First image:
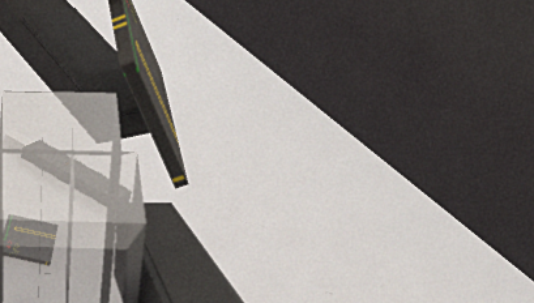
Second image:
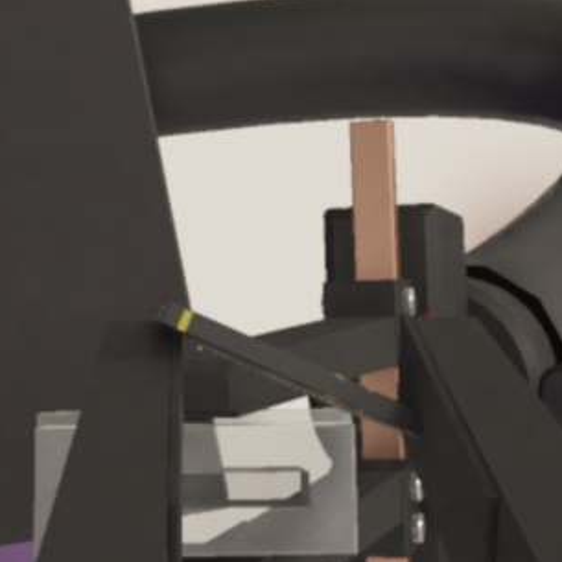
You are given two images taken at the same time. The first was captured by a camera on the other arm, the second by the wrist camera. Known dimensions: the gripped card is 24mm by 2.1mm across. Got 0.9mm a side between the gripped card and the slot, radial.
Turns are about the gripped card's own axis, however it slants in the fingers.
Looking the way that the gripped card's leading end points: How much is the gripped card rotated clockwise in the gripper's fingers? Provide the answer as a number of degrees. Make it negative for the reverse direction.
24
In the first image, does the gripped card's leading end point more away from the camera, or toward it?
toward
